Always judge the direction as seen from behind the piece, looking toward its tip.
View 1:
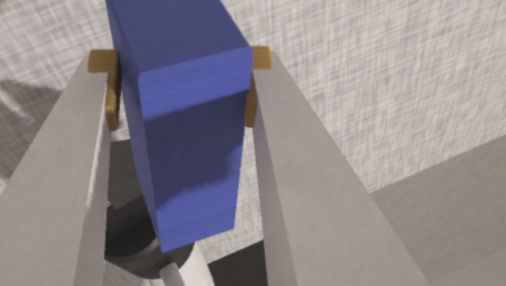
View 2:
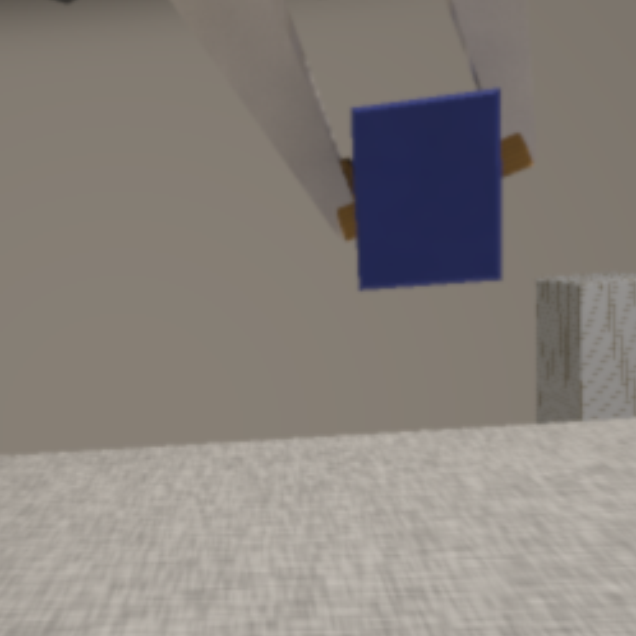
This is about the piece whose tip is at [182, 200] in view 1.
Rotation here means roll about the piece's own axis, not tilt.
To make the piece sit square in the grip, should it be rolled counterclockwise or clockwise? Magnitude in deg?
Clockwise, 17 degrees
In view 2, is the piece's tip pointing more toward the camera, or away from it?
Toward
